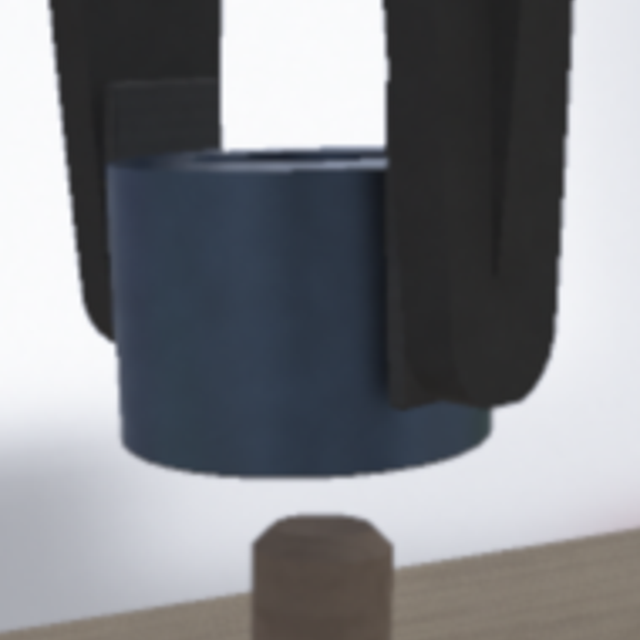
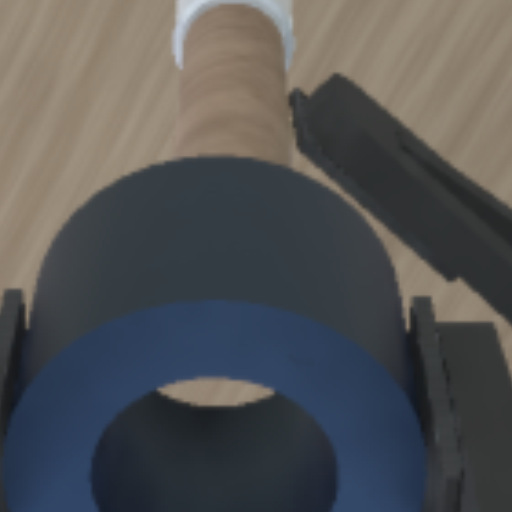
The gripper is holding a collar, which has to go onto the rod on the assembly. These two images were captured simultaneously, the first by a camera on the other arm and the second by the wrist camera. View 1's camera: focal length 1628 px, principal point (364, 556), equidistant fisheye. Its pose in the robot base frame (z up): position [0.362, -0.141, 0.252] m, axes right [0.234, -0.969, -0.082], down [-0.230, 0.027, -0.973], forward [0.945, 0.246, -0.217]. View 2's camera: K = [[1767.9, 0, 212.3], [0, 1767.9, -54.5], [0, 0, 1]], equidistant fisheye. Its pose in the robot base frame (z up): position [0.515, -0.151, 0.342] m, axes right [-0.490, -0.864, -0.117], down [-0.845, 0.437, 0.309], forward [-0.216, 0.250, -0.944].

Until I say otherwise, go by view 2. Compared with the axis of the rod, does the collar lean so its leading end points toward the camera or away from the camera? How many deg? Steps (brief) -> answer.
If it were straight, the collar would be seen about 28° from end-on
It's seen about 31° from end-on
Its tail end leans 31 - 28 = 3° away from the camera, so its leading end points toward the camera
Final answer: 3 degrees toward

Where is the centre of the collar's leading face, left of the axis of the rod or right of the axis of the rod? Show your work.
Leading end at (217, 318), rod at (231, 267)
Gap along the axis ≈ 6.3 mm
Pushed straight on, it lands at (218, 277)
Its miss has a component of 13.0 px left
Scale that way ≈ 13.97 px/mm
Offset = 13.0 / 13.97 = 0.9 mm
Final answer: left

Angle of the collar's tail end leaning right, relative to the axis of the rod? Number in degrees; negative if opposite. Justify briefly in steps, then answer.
Leading end at (217, 318)
10 mm back along its center line: (215, 399)
If it were straight, that would be at (215, 390)
The difference has a component of 0.6 px right
At about 15.78 px/mm, that's 0.6 / 15.78 = 0.0 mm
Its tail end leans asin(0.0 / 10) = 0° that way
Final answer: 0
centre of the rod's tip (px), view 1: (323, 524)
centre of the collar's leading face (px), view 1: (306, 433)
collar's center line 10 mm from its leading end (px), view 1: (302, 287)
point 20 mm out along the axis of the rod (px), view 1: (328, 232)
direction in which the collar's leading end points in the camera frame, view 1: [0.02, 0.95, 0.30]
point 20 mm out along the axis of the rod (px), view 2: (230, 409)
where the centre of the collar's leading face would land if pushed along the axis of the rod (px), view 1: (305, 524)
